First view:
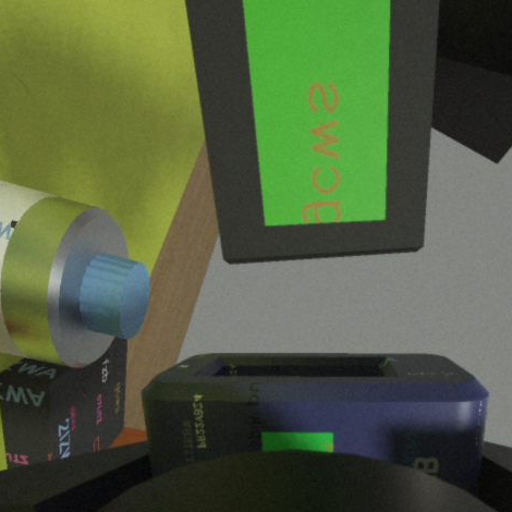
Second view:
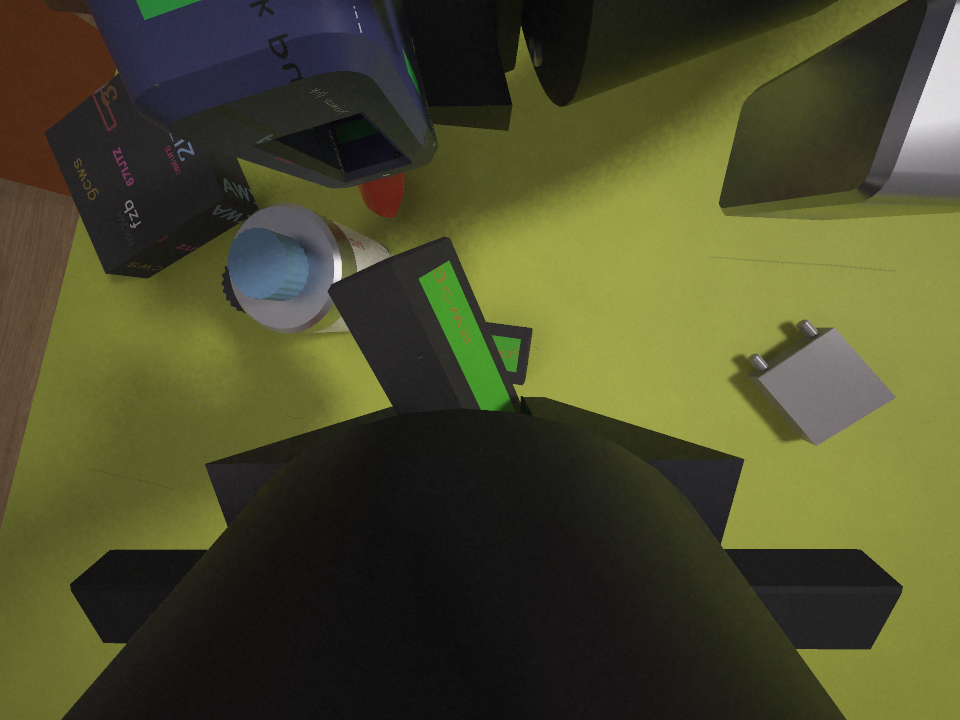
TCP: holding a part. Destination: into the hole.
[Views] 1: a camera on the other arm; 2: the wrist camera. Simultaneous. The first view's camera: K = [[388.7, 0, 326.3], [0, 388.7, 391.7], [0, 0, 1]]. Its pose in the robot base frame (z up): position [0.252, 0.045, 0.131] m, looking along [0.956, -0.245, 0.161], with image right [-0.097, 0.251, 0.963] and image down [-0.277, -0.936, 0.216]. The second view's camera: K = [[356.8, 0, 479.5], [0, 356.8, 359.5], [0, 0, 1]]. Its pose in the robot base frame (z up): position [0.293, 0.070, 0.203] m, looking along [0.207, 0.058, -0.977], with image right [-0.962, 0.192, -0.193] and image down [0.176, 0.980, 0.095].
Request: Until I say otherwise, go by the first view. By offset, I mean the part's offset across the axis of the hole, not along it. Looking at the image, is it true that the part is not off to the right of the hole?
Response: No

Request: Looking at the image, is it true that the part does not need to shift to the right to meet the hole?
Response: Yes

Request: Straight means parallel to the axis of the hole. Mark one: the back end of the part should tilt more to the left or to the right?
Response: right

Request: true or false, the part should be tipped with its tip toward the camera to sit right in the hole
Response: true

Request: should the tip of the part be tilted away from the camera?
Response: no

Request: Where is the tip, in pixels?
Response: [319, 254]

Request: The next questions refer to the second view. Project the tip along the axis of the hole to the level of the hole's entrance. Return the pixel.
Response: [363, 145]

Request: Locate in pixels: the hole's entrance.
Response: [351, 156]

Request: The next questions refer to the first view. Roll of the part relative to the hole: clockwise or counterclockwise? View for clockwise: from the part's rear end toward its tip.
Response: Counterclockwise

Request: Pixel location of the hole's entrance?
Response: [298, 365]

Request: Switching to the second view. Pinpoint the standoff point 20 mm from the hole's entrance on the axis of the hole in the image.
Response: [384, 261]

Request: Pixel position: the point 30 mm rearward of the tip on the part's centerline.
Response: [459, 385]

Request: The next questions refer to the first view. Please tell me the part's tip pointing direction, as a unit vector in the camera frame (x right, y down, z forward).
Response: [0.04, 0.90, 0.43]

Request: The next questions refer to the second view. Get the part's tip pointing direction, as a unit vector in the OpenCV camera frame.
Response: [-0.39, -0.86, -0.32]

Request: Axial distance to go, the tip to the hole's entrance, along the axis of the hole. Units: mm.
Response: 19.8 mm

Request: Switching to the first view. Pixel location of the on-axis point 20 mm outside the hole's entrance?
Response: [296, 254]

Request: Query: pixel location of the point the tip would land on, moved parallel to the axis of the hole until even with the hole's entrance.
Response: [320, 370]

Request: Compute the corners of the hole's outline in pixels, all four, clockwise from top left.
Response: [201, 374], [224, 357], [379, 358], [389, 374]

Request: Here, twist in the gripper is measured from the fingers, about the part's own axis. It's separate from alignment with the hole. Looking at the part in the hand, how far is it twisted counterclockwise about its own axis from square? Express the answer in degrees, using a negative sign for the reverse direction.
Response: 12

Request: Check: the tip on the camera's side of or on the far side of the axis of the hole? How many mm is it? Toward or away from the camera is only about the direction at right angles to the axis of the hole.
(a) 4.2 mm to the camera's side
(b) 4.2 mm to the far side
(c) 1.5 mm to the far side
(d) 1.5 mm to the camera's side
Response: a

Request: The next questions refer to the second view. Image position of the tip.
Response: [396, 256]

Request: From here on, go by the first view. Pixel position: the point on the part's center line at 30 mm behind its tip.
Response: [309, 16]

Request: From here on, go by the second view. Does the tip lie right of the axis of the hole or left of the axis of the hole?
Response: Right

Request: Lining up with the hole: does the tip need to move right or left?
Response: Left
